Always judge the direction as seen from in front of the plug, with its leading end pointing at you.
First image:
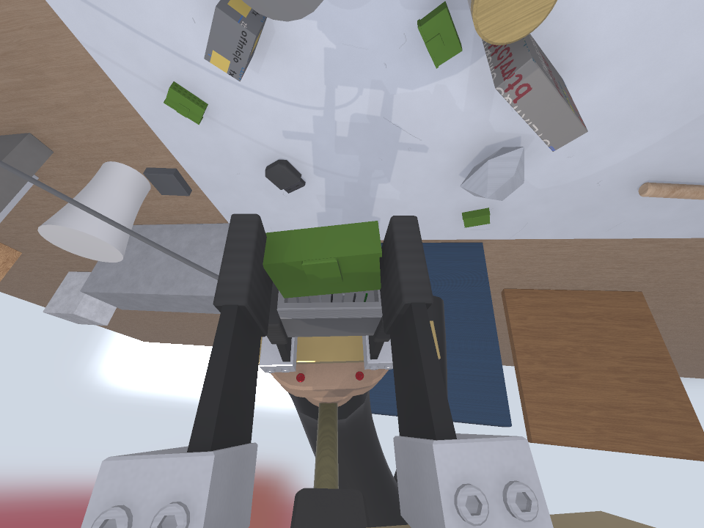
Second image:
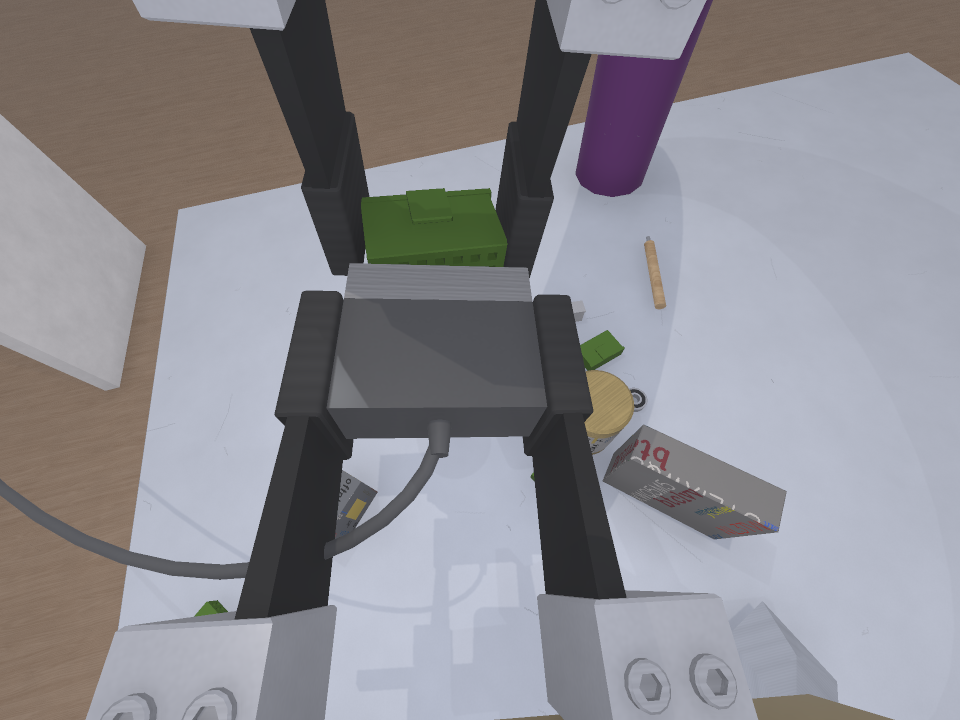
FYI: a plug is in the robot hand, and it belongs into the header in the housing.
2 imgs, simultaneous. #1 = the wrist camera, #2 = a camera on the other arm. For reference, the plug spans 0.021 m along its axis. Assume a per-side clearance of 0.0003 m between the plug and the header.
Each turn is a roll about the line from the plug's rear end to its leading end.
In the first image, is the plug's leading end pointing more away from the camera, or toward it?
Away
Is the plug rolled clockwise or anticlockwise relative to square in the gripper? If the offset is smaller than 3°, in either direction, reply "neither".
neither
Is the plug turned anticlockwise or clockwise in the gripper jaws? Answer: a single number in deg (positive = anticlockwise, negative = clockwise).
0
